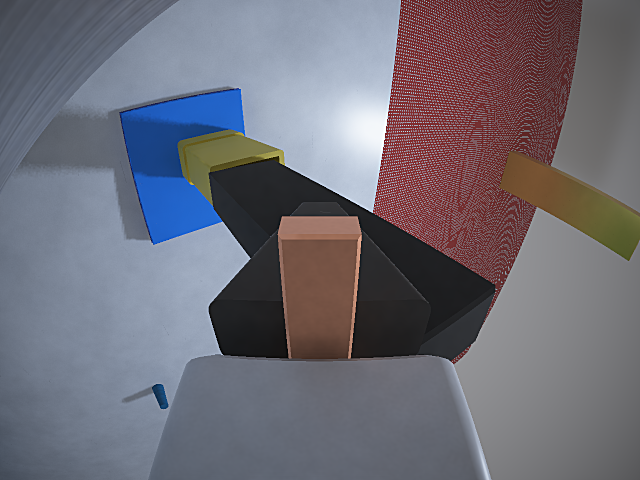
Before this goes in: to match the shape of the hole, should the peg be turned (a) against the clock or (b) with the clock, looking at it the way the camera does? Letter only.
a
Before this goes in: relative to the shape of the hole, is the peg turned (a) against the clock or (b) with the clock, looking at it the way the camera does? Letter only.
b
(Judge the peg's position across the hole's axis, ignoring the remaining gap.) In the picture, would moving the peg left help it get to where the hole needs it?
No
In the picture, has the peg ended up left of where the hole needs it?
Yes
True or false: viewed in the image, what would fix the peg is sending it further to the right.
True
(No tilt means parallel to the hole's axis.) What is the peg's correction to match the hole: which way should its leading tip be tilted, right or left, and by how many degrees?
Left, 3 degrees
